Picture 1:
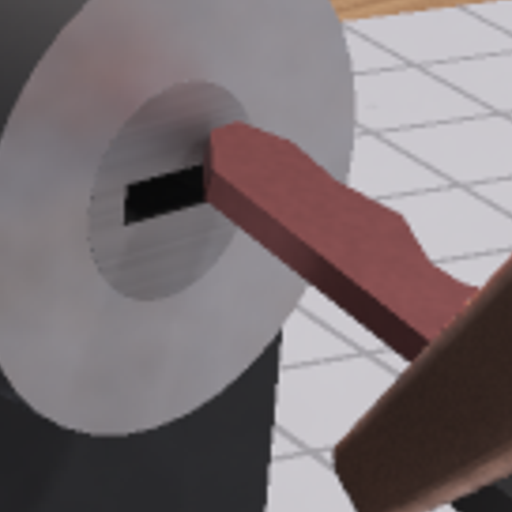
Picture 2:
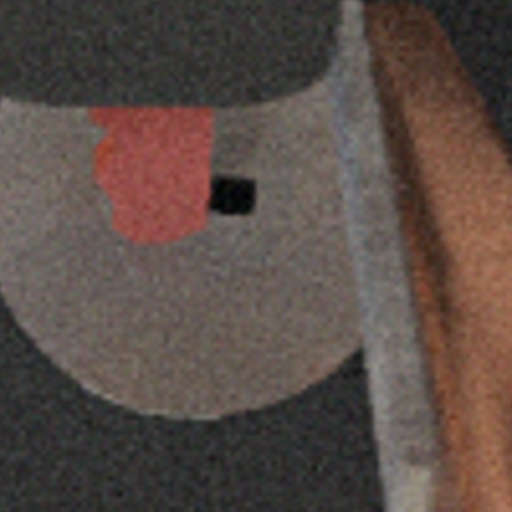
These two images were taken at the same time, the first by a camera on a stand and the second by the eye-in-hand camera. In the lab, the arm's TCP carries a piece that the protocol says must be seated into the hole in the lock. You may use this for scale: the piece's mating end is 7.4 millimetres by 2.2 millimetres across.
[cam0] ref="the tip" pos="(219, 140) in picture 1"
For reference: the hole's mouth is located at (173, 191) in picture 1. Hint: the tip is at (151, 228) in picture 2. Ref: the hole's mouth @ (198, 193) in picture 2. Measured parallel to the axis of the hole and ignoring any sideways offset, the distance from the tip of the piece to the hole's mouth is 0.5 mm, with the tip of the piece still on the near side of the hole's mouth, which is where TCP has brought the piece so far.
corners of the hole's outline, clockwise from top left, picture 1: (125, 184), (223, 157), (219, 198), (122, 226)
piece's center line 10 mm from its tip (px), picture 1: (337, 233)
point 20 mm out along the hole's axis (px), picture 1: (422, 301)
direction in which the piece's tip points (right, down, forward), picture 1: [-0.63, -0.60, 0.49]
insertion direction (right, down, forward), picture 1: [-0.64, -0.38, 0.67]
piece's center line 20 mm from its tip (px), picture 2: (150, 103)
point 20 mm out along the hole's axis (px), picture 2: (212, 153)
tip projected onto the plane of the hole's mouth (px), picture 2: (151, 229)
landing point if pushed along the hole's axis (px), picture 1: (214, 138)
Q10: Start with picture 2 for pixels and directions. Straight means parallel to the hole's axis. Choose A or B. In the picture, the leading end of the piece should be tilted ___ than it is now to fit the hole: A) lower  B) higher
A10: B
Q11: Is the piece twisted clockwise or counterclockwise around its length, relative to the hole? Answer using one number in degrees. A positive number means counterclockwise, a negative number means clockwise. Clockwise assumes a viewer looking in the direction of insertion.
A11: 3
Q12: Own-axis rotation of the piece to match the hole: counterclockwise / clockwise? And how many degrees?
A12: 3° clockwise
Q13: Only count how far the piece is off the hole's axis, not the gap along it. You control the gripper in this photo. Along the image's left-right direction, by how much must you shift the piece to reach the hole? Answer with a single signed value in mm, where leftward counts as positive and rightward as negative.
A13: -3.2 mm
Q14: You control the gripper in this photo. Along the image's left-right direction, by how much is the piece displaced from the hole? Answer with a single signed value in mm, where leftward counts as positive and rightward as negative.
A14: +3.2 mm
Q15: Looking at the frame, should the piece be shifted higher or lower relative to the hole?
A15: Higher
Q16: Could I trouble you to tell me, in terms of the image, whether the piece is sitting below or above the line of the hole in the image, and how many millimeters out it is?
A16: Below, 2.5 mm
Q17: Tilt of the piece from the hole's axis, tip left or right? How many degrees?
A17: 1° right
